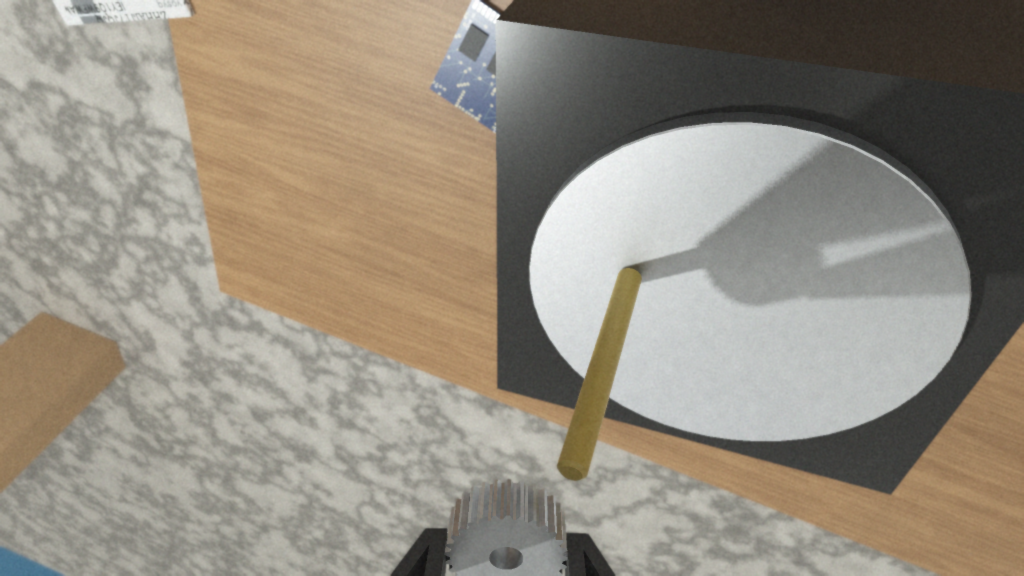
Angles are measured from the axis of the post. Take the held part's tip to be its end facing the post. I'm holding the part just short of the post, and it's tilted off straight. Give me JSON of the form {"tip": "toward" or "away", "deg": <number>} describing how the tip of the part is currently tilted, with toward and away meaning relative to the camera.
{"tip": "away", "deg": 15}

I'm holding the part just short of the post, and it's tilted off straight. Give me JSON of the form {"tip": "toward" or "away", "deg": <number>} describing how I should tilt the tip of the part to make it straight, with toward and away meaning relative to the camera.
{"tip": "toward", "deg": 15}

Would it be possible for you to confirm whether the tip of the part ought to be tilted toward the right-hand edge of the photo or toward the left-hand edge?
It ought to be tilted toward the right-hand edge.

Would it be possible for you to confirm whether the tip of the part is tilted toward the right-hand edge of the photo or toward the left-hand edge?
It is tilted toward the left-hand edge.

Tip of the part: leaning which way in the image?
Left

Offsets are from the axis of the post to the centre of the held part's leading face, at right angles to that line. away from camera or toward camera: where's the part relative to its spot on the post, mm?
away from camera, 14.0 mm

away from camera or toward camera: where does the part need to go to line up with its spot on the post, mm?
toward camera, 14.0 mm

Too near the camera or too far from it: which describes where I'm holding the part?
Too far from it.

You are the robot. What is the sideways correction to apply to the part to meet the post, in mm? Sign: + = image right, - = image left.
+8.6 mm

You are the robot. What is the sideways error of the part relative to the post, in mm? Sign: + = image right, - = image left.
-8.6 mm
